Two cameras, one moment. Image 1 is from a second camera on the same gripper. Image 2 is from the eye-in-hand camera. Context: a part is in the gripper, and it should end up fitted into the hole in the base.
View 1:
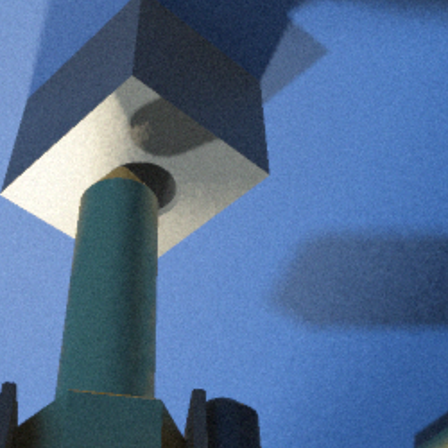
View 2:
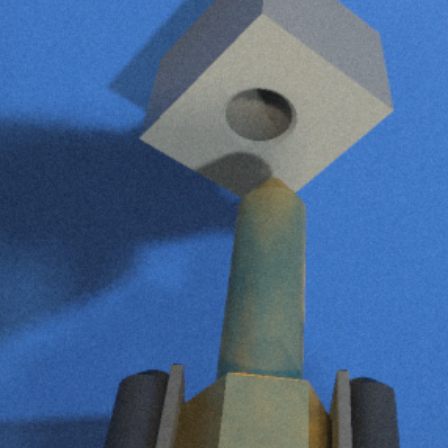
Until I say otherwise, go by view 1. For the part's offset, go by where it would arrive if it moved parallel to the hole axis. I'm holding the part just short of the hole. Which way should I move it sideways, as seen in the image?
Right.
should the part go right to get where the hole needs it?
yes
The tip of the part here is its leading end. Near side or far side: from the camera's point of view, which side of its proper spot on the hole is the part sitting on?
Near side
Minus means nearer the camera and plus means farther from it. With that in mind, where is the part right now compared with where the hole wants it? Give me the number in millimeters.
-11 mm
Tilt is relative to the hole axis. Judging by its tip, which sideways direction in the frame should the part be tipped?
Right
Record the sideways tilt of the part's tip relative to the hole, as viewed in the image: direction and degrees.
Left, 2°
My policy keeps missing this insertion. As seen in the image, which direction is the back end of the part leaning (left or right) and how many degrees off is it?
Right, 2 degrees
